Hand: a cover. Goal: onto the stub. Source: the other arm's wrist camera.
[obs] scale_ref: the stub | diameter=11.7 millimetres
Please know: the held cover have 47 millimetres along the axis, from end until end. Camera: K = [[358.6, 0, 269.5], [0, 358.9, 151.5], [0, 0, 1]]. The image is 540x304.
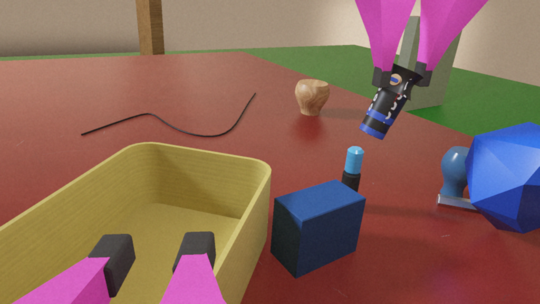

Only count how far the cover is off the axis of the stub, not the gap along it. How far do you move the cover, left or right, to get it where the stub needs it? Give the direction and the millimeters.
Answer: 7.9 mm left
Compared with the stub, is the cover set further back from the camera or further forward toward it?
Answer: Further forward
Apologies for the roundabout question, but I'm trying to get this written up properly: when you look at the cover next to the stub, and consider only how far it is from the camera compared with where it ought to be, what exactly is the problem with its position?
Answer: It's too close to the camera
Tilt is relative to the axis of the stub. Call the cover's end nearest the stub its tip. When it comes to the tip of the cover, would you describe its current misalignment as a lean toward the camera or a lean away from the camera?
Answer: Toward
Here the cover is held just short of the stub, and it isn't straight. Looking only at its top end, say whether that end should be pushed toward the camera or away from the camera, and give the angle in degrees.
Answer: Toward the camera, 15°
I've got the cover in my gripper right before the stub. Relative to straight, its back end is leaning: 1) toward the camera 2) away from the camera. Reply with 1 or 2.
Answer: 2
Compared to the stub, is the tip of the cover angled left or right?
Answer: Left.
